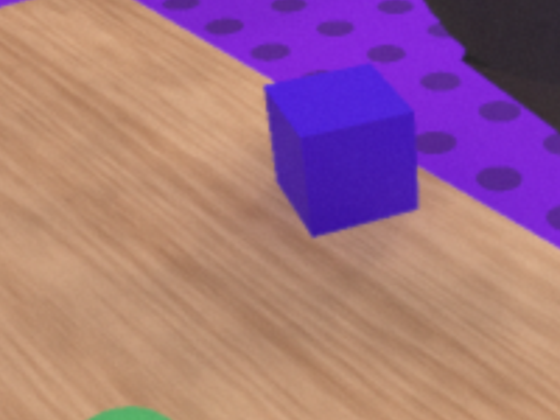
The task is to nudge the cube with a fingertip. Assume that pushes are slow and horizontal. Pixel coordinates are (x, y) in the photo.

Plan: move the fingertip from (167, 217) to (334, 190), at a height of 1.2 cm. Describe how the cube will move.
It slides, and turns counterclockwise by about 25° (seen from above).
